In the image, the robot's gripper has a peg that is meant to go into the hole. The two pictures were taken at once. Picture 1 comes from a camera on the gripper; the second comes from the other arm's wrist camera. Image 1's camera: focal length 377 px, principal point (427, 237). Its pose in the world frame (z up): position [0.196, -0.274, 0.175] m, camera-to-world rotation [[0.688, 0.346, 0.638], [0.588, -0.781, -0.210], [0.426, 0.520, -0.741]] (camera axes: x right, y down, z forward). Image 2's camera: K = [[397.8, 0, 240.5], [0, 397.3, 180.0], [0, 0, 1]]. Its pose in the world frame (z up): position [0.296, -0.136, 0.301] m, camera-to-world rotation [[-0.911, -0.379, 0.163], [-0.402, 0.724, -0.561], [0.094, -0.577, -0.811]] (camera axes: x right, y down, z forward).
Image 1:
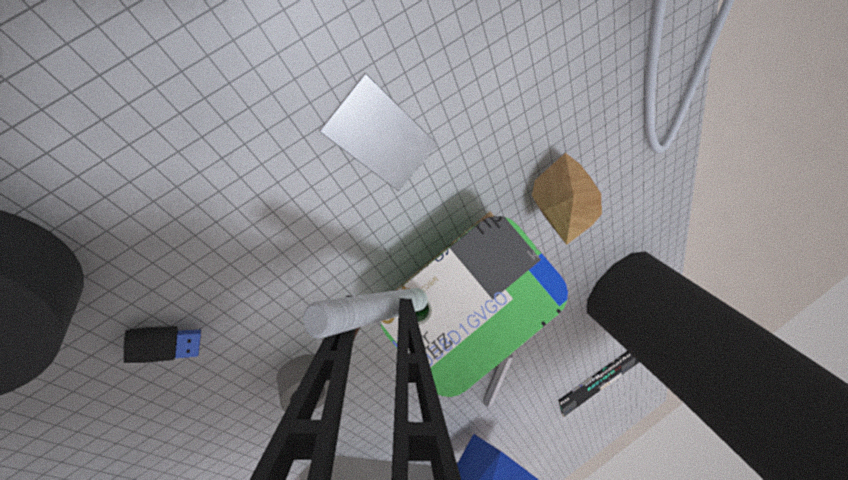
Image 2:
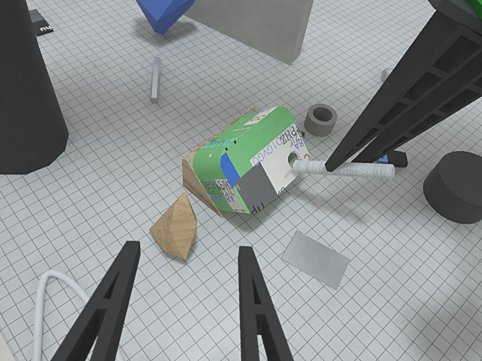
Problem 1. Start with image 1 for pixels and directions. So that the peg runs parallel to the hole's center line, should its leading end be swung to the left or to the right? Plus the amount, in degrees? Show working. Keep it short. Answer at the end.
Leading end at (417, 299)
50 mm back along its center line: (361, 310)
If it were straight, that would be at (408, 319)
The difference has a component of 48.7 px to the left
At about 3.01 px/mm, that's 48.7 / 3.01 = 16.2 mm
Its tail end leans asin(16.2 / 50) = 19° that way, so its leading end points to the right
So: Left, 19°

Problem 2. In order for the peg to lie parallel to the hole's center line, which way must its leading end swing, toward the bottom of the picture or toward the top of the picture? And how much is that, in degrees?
Up, 3°

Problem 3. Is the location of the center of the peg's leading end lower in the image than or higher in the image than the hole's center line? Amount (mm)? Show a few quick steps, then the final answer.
Leading end at (417, 299), hole at (417, 310)
Gap along the axis ≈ 1.5 mm
Pushed straight in, it lands at (418, 298)
Its miss has a component of 11.6 px toward the top of the picture
Scale that way ≈ 2.18 px/mm
Offset = 11.6 / 2.18 = 5.3 mm
So: Higher, 5.3 mm
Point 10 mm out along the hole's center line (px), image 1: (415, 313)
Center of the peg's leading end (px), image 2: (294, 166)
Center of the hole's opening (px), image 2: (294, 159)
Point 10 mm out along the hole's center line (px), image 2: (303, 159)
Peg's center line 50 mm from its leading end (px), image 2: (358, 169)
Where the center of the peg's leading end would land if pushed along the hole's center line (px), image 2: (293, 166)
